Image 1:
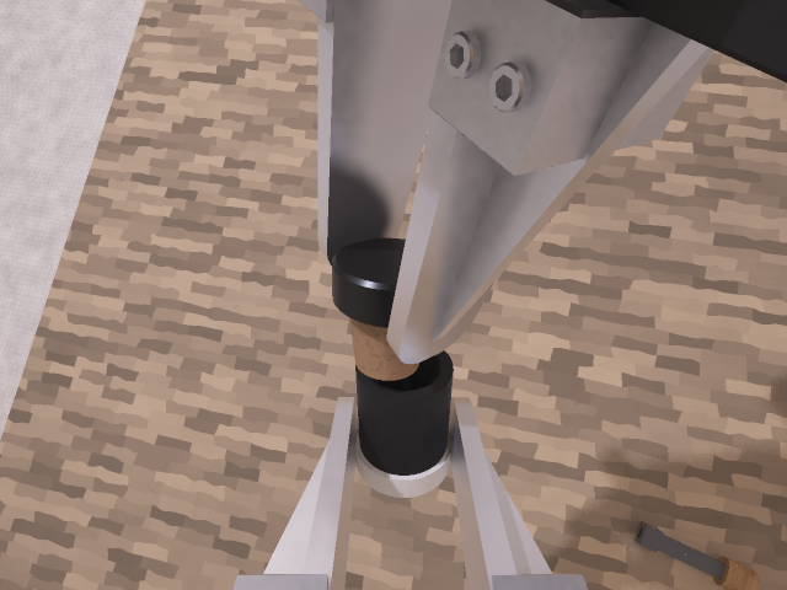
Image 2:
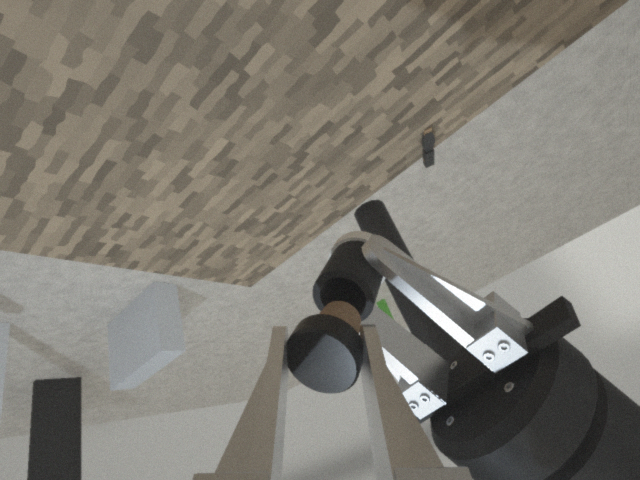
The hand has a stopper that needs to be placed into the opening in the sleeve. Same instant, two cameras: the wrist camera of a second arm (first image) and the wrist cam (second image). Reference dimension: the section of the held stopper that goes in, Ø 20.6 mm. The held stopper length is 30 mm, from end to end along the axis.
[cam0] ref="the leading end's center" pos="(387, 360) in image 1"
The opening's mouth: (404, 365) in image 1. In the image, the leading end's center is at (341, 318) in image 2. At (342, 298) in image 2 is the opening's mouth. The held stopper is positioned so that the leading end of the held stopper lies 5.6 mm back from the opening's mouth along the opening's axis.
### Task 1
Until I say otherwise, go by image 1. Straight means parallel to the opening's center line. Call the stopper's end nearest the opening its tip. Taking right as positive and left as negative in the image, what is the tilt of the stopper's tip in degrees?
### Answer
-2.8°

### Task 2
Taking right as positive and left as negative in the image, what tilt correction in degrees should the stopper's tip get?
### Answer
2.8°

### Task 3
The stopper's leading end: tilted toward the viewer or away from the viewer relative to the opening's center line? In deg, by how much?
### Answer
toward, 2.4 degrees

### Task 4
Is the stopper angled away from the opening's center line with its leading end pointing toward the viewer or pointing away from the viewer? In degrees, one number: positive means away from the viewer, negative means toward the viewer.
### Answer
-2.4

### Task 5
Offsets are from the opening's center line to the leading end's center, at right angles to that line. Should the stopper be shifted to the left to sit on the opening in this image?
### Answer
No

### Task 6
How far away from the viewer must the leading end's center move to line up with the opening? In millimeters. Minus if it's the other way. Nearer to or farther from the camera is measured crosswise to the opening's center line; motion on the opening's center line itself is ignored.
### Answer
4.6
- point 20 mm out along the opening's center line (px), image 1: (405, 305)
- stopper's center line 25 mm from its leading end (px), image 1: (391, 277)
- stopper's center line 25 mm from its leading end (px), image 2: (323, 355)
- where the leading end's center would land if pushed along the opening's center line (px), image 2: (344, 310)
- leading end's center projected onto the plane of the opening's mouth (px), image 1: (387, 376)

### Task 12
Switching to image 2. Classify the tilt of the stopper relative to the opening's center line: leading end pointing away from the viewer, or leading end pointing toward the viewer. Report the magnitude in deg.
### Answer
away, 3.4 degrees

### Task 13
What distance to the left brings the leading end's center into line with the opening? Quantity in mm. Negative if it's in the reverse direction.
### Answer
3.0

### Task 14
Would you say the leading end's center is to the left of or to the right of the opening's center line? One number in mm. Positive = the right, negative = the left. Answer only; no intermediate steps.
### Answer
3.0
